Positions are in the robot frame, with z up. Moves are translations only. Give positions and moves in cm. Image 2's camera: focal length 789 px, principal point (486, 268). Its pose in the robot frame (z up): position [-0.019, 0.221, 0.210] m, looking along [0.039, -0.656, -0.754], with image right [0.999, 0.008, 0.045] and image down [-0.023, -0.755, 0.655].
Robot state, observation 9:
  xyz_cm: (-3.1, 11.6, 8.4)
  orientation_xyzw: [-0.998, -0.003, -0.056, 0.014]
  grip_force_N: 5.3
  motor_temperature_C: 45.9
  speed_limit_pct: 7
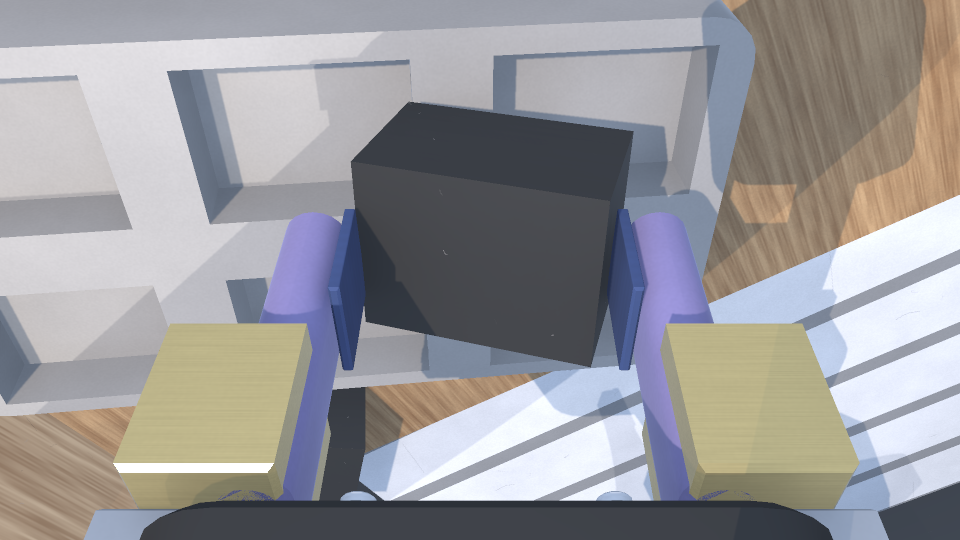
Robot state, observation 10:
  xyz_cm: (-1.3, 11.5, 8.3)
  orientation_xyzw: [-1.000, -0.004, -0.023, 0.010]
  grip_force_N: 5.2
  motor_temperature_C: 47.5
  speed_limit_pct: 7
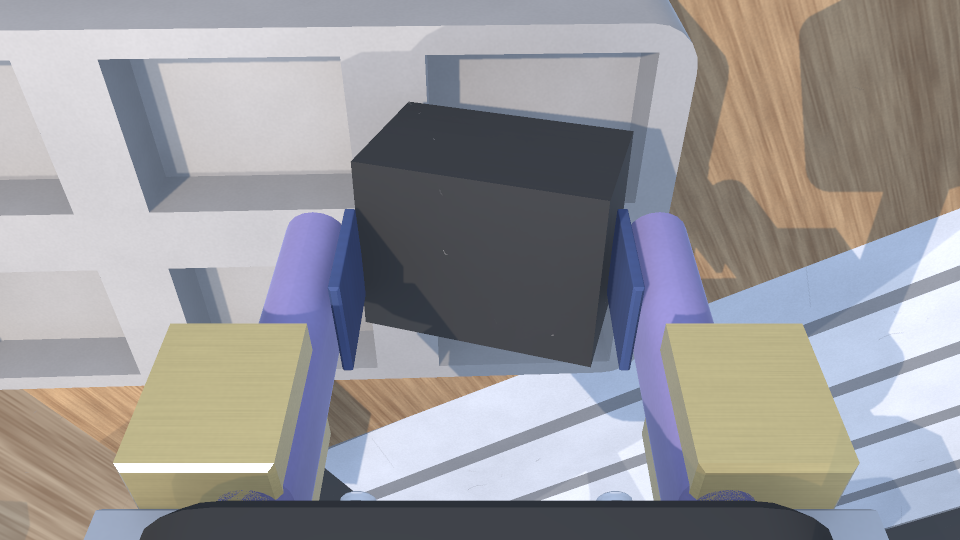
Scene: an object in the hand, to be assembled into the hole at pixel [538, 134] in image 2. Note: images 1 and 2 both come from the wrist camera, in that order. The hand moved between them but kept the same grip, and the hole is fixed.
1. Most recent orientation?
[-1.000, -0.004, -0.023, 0.010]
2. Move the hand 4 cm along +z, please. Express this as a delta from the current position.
(0.0, 0.0, 4.0)
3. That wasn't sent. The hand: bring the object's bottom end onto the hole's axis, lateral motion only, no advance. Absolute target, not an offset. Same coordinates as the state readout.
(-0.6, 12.1, 8.3)
